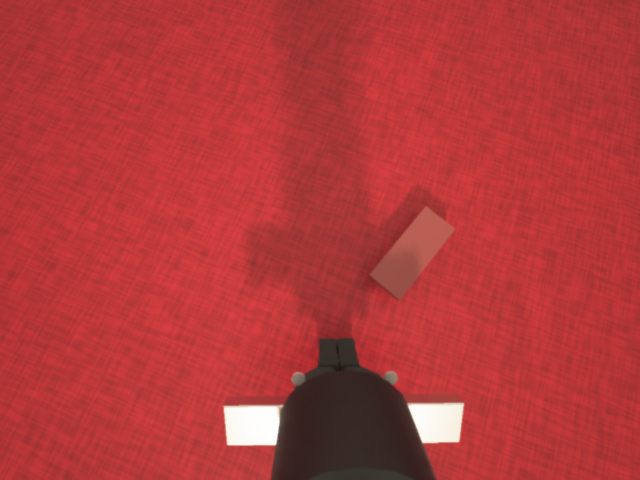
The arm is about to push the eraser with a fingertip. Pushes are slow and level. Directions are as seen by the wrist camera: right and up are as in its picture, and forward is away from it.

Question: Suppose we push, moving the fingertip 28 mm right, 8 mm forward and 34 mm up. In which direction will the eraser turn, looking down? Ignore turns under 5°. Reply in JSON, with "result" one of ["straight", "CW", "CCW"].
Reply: {"result": "straight"}
